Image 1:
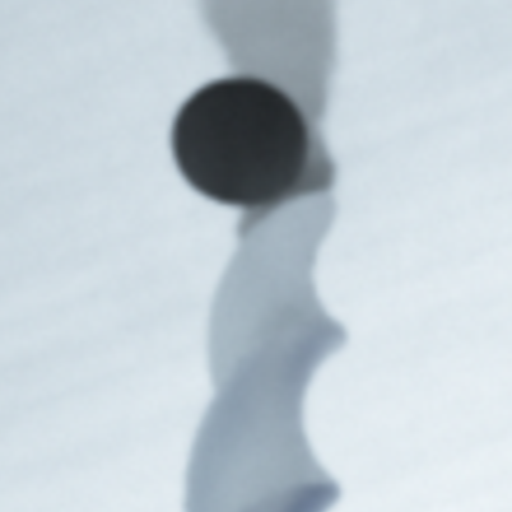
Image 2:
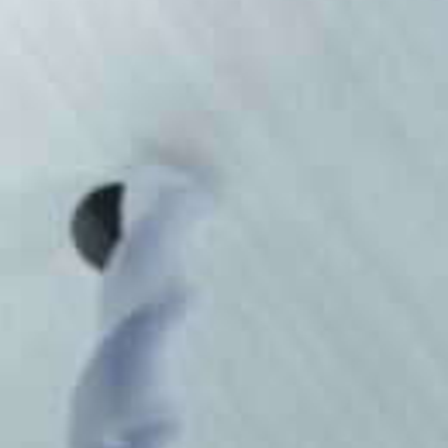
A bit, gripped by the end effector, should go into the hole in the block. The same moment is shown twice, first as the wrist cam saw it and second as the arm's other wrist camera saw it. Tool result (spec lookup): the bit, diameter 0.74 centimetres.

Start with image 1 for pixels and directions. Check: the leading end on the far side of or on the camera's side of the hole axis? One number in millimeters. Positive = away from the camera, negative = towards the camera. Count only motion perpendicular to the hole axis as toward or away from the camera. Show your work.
Image 1: leading end at (287, 239), hole at (239, 141)
Image 2: leading end at (174, 192), hole at (121, 229)
Let g be the gap along the axis, d the offset away from image 1's camera, and s the offset to the right in image 1
s ≈ 3.7 mm
In image 1 it looks 4.6 mm out along the axis: 0.36 g + 0.93 d - 0.03 s = 4.6
In image 2 it looks -3.4 mm out along the axis: 0.39 g - 0.18 d - 0.9 s = -3.4
Solving: g = 1.8 mm, d = 4.4 mm
Answer: 4.4
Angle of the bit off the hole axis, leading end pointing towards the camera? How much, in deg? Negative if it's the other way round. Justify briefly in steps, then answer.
If it were straight, the bit would be seen about 22° from end-on
It's seen about 21° from end-on
Its tail end leans 22 - 21 = 1° towards the camera, so its leading end points away from the camera
Answer: -1
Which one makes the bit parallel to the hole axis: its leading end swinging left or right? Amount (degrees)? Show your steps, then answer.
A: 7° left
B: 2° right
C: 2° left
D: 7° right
Leading end at (287, 239)
30 mm back along its center line: (265, 470)
If it were straight, that would be at (243, 480)
The difference has a component of 19.1 px right
At about 21.43 px/mm, that's 19.1 / 21.43 = 0.9 mm
Its tail end leans asin(0.9 / 30) = 2° that way, so its leading end points left
Answer: B
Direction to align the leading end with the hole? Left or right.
left
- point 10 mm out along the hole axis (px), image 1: (223, 207)
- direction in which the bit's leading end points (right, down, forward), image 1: [0.04, -0.24, 0.97]
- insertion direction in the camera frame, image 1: [0.07, -0.25, 0.96]
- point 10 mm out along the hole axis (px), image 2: (113, 283)
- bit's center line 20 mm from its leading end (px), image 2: (155, 295)
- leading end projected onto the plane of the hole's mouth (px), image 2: (176, 182)
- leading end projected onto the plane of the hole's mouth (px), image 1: (289, 226)
